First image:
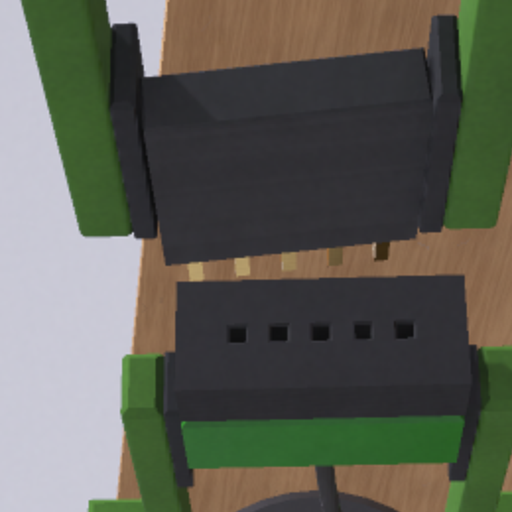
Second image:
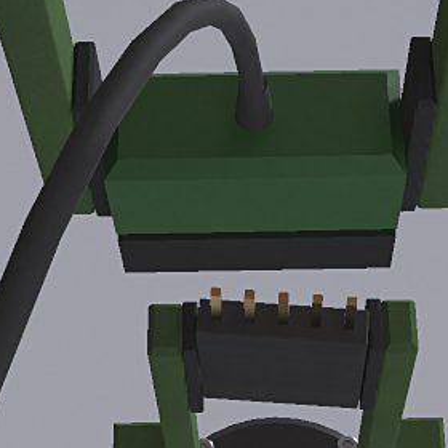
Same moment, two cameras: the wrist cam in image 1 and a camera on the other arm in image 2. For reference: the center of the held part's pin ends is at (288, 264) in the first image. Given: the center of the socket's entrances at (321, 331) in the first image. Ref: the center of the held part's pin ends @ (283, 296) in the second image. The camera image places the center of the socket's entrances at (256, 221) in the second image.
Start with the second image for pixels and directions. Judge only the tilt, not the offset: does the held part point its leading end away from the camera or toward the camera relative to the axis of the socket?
Away
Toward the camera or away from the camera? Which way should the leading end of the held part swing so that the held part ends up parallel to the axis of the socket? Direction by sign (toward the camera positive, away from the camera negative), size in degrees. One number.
2.2
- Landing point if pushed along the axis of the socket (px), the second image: (284, 233)
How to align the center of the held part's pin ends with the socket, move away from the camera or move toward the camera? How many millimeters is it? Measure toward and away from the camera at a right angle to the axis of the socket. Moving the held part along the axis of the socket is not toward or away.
Away, 2 mm
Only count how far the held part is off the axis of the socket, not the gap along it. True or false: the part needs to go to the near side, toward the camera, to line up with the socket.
False
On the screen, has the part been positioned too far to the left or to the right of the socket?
It has been positioned too far to the right.
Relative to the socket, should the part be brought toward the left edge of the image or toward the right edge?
It should be brought toward the left edge.
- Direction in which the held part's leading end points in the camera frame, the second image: [0.01, -0.40, -0.92]
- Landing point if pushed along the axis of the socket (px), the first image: (291, 346)
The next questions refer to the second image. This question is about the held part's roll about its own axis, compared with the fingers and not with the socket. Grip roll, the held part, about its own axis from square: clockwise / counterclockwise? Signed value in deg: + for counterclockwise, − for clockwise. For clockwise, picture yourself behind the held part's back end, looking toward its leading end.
5.6
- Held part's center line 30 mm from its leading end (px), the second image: (281, 384)
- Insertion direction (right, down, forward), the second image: [0.00, -0.37, -0.93]
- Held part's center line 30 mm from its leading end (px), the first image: (285, 97)
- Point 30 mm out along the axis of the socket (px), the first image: (322, 185)
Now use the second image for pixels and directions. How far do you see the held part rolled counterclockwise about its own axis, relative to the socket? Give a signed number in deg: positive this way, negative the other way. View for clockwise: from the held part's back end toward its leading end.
5.6
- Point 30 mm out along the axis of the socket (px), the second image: (259, 320)
